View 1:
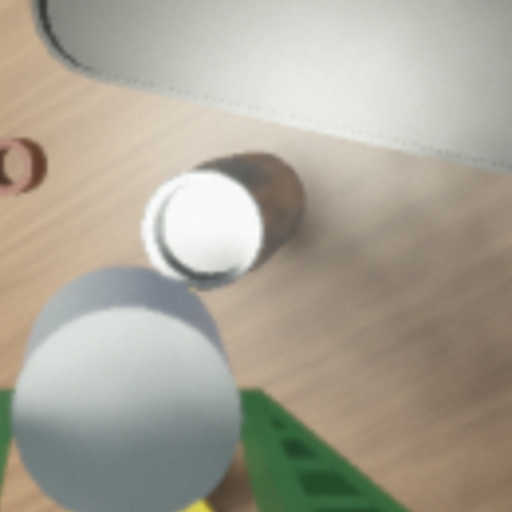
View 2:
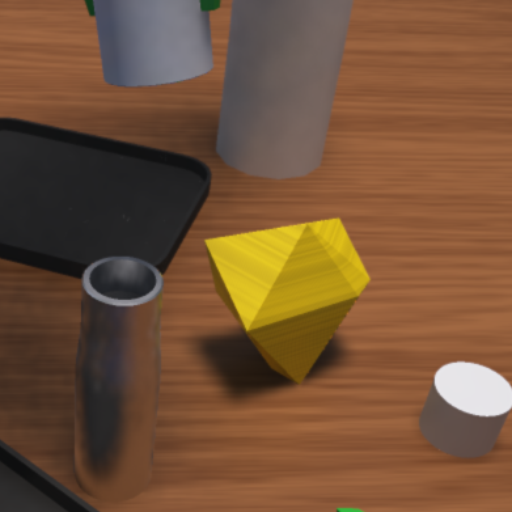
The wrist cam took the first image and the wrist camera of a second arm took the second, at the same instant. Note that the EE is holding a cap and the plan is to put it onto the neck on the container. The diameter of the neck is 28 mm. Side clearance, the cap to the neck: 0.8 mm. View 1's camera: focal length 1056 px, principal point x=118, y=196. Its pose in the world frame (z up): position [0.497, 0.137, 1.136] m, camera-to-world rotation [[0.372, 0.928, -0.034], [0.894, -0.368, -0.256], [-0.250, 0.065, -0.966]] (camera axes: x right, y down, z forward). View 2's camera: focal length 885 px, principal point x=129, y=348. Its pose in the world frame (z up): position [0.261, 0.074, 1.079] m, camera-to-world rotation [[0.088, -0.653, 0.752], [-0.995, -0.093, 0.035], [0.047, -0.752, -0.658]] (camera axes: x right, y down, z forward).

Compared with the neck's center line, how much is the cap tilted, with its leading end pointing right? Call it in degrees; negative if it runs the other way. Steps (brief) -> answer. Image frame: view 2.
Leading end at x=158, y=73
20 mm back along its center line: x=151, y=3
If it were straight, that would be at x=163, y=6
The difference has a component of 12.3 px left
At about 3.46 px/mm, that's 12.3 / 3.46 = 3.6 mm
Its back end leans asin(3.6 / 20) = 10° that way, so its leading end points right
Final answer: 10
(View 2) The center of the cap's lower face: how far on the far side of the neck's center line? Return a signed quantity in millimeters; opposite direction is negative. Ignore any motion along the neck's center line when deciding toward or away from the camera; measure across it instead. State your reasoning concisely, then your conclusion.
Leading end at x=158, y=73, neck at x=122, y=279
Gap along the axis ≈ 68.0 mm
Pushed straight on, it lands at x=145, y=257
Its miss has a component of 22.9 px away from the camera
Scale that way ≈ 1.7 px/mm
Offset = 22.9 / 1.7 = 13.5 mm
Final answer: 13.5
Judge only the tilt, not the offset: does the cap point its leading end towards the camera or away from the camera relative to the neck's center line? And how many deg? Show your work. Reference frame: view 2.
If it were straight, the cap would be seen about 66° from end-on
It's seen about 78° from end-on
Its back end leans 78 - 66 = 12° away from the camera, so its leading end points towards the camera
Final answer: 12° towards
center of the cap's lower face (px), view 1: x=125, y=360
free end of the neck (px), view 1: x=200, y=231
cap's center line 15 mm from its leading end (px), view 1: x=125, y=392
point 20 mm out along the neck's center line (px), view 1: x=184, y=240
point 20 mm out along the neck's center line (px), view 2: x=125, y=229
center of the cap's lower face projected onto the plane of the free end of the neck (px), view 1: x=196, y=297
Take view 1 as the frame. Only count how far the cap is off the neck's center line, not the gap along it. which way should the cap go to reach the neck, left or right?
right
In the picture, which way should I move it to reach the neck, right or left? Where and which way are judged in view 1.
right
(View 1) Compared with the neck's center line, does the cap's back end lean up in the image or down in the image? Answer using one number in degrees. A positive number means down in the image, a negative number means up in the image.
6
